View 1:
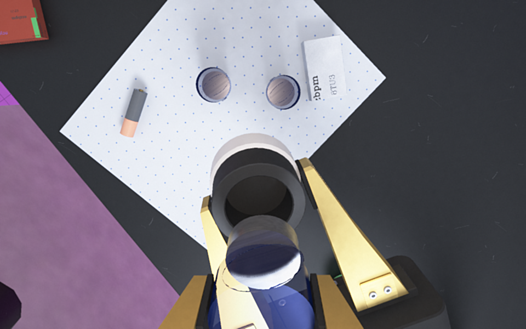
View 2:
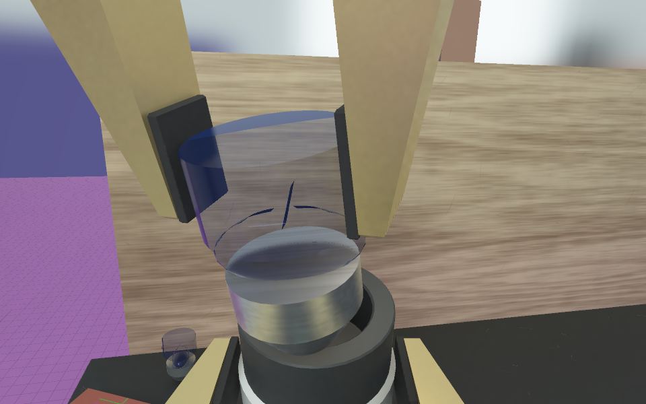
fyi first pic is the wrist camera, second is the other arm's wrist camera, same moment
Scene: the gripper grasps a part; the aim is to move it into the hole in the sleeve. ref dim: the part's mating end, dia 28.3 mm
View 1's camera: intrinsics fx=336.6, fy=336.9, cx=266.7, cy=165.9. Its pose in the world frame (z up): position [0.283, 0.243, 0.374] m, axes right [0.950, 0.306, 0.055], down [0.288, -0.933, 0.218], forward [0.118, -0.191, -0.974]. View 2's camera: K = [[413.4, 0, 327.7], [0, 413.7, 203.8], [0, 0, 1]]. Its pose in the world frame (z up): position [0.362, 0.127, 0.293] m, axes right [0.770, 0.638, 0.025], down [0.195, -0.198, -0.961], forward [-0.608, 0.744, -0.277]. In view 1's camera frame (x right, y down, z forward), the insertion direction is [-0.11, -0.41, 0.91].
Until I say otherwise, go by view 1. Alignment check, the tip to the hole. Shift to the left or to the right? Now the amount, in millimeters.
Left, 0.2 mm

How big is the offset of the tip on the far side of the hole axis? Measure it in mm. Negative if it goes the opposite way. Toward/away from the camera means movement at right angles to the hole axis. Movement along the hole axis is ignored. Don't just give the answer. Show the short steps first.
View 1: tip at (263, 230), hole at (259, 207)
View 2: tip at (305, 330), hole at (316, 303)
Let g be the gap along the axis, d the offset away from view 1's camera, and s the offset to the right in view 1
s ≈ 0.2 mm
In view 1 it looks 9.9 mm out along the axis: 0.52 g + 0.85 d = 9.9
In view 2 it looks -6.0 mm out along the axis: 0.75 g - 0.64 d - 0.18 s = -6.0
Solving: g = 1.3 mm, d = 10.8 mm
Answer: 10.8

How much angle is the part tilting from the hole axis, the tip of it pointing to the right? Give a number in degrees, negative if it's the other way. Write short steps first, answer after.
Tip at (263, 230)
30 mm back along its center line: (262, 281)
If it were straight, that would be at (272, 280)
The difference has a component of 9.9 px to the left
At about 2.88 px/mm, that's 9.9 / 2.88 = 3.4 mm
Its tail end leans asin(3.4 / 30) = 7° that way, so its tip points to the right
Answer: 7
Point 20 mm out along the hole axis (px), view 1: (264, 235)
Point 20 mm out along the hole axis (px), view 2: (315, 236)
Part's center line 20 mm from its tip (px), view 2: (292, 258)
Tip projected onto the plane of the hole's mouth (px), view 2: (305, 334)
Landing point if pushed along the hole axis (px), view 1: (263, 228)
